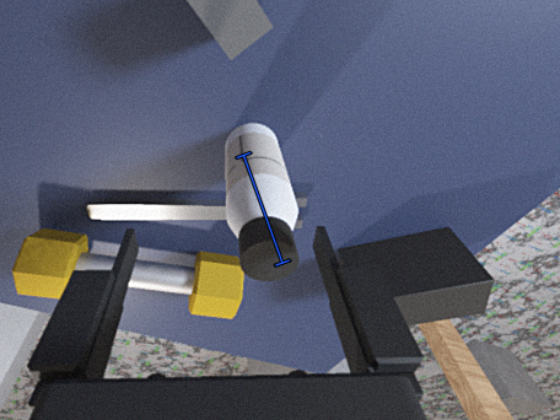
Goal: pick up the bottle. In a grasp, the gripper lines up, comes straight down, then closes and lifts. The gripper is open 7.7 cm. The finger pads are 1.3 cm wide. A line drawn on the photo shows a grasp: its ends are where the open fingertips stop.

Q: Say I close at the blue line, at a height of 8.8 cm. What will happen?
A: It's held firmly, and lifts cleanly.
